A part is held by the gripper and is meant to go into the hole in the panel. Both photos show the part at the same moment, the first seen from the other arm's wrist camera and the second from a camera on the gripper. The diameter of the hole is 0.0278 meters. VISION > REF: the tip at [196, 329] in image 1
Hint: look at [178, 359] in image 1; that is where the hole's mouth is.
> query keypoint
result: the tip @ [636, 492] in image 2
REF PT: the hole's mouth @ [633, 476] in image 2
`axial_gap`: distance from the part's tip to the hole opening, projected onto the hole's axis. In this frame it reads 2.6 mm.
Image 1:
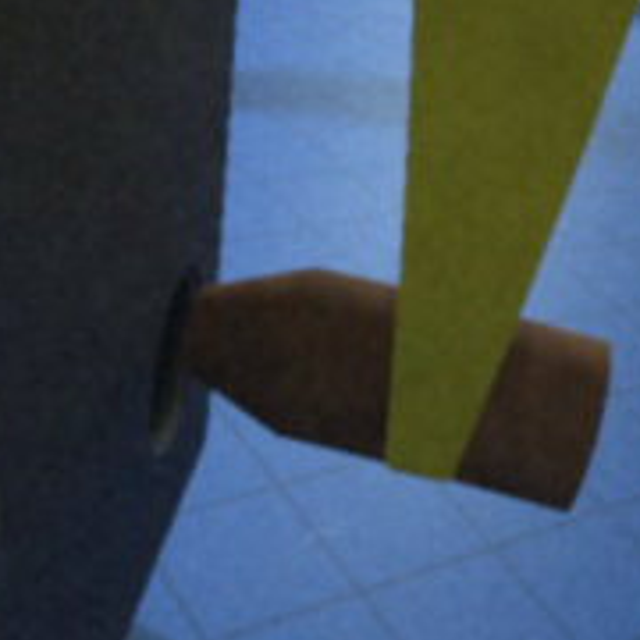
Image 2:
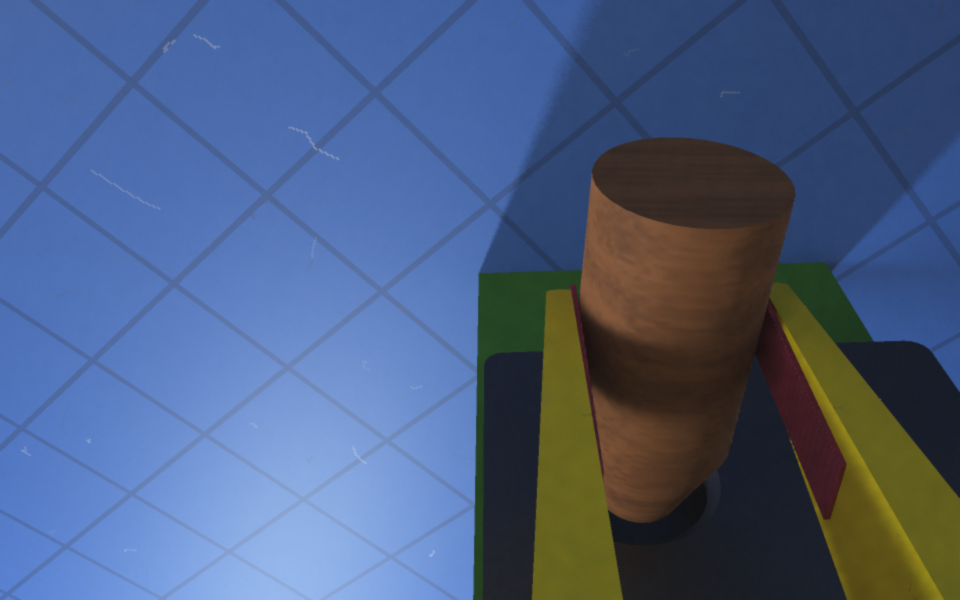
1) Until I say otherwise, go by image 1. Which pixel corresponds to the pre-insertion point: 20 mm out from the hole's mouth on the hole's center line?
[299, 383]
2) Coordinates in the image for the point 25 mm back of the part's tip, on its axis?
[351, 364]
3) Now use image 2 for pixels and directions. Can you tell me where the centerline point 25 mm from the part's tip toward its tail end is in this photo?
[655, 386]
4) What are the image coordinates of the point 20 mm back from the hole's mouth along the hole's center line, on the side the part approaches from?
[640, 396]
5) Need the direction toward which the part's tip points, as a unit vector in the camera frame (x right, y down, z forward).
[-0.01, 0.82, 0.58]
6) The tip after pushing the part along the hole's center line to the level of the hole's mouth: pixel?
[635, 502]
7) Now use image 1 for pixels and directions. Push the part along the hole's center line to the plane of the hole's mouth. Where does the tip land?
[180, 326]
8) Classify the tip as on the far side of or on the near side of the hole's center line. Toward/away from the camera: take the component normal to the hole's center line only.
Near side
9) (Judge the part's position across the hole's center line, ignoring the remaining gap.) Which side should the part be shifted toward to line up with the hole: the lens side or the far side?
the far side
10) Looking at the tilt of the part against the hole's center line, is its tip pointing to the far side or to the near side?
Far side
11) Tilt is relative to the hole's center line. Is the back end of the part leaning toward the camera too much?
Yes
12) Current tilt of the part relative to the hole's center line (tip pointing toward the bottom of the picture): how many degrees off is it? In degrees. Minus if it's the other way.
-1.8
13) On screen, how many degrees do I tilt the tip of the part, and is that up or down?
1.8°, down
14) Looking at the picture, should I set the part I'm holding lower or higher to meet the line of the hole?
lower
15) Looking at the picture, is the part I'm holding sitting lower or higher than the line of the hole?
higher
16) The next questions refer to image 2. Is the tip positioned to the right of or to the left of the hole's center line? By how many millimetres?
0.9 mm right
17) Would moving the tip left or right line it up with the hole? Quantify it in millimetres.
0.9 mm left
